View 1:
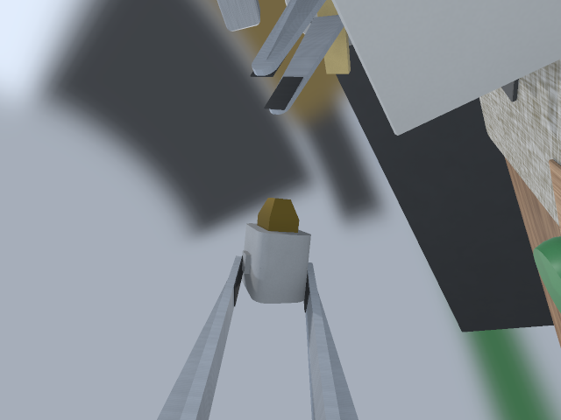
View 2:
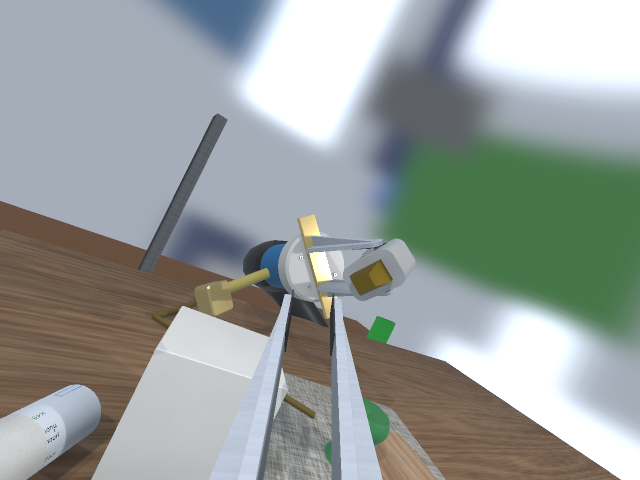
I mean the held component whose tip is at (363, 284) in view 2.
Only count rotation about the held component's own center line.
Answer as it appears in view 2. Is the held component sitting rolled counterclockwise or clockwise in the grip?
counterclockwise
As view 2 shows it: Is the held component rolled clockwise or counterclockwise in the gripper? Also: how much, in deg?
counterclockwise, 17.7 degrees
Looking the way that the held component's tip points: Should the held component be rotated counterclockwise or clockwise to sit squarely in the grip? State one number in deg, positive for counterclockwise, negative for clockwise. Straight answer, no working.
17.7
